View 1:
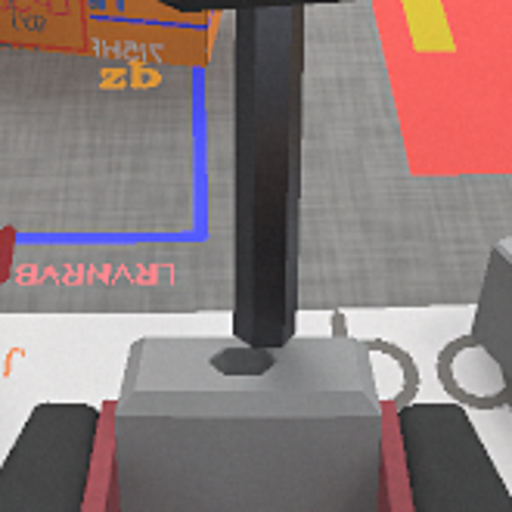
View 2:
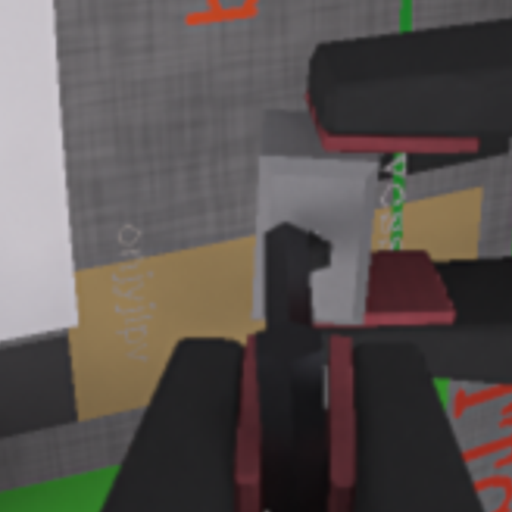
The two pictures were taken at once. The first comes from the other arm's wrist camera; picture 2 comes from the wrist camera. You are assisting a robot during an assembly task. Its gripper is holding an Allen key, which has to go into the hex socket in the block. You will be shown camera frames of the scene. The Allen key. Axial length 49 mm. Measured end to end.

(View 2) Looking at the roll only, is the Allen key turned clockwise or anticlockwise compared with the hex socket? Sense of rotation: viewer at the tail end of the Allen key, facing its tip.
anticlockwise
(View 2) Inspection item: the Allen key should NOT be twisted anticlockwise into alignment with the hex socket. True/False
True
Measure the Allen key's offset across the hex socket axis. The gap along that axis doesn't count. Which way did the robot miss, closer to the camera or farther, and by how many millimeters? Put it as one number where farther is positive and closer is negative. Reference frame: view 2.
-2.1 mm
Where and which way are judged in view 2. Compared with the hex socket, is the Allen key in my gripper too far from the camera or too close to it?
It's too close to the camera.
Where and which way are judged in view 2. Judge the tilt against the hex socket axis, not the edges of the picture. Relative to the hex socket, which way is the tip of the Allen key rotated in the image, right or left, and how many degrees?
Left, 2 degrees
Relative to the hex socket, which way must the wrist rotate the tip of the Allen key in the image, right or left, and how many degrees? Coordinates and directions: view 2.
Right, 2 degrees
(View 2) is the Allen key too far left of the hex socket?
yes
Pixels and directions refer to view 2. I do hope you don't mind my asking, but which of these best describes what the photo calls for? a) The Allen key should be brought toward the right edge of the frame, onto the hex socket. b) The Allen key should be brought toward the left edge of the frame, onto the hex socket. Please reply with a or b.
a
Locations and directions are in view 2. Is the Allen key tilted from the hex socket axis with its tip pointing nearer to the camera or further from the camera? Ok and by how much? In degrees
further, 1 deg
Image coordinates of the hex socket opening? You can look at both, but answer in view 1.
[242, 360]
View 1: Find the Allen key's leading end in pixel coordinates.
[264, 337]
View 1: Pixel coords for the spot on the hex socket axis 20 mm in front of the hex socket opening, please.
[241, 141]
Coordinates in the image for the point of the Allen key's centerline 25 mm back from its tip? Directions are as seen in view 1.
[269, 65]
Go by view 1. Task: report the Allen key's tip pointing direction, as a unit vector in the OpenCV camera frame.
[-0.01, 0.96, 0.29]
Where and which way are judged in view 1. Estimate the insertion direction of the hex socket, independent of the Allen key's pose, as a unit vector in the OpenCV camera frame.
[0.00, 0.97, 0.25]
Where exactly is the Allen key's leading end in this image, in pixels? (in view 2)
[286, 241]
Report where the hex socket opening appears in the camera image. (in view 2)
[309, 253]
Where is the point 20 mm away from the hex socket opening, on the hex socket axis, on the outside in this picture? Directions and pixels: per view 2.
[310, 348]
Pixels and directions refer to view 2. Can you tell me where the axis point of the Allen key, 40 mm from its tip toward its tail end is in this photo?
[295, 458]
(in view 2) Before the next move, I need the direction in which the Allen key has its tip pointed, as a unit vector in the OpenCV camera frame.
[-0.05, -0.32, 0.94]
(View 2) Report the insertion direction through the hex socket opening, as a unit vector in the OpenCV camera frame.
[-0.01, -0.33, 0.94]
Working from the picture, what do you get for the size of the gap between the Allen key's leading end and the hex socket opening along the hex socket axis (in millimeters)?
0.9 mm
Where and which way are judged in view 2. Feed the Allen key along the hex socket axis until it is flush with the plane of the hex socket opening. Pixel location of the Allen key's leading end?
[286, 237]
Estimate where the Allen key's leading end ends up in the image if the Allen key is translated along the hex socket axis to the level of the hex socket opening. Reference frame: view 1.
[264, 346]
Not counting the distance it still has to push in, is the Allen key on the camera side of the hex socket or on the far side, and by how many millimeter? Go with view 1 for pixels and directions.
On the far side, 2.9 mm.
